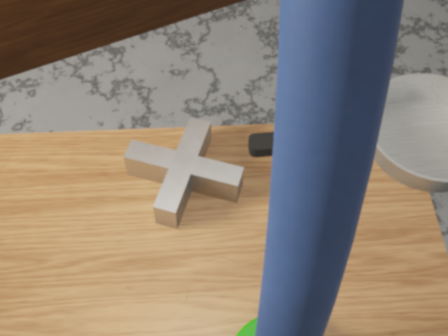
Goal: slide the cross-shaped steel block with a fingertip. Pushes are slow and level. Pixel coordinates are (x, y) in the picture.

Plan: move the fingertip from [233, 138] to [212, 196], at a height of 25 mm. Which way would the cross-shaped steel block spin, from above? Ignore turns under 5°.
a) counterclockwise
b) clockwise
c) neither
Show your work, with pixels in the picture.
In the picture, it goes mostly down.
The center of mass is at [184, 171]. Projected to the push's height, it's at [183, 166].
The push's line passes right of the center of mass.
Pushing down, right of the center of mass, turns it clockwise.
Answer: b
